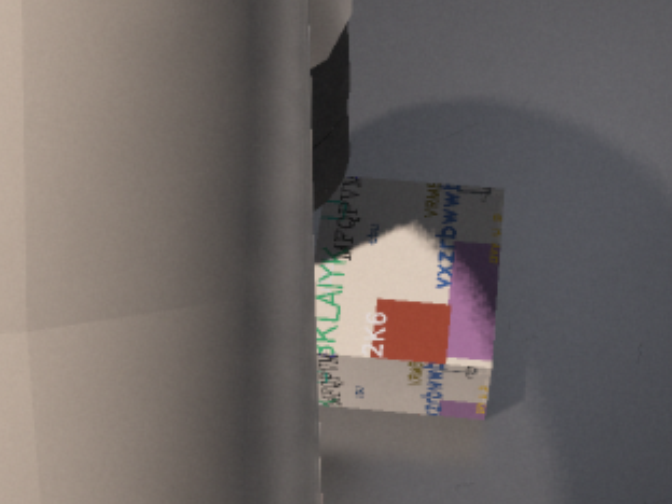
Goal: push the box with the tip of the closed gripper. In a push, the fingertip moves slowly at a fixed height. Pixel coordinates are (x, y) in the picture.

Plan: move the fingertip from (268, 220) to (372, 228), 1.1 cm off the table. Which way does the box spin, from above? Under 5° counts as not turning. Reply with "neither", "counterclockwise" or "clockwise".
clockwise
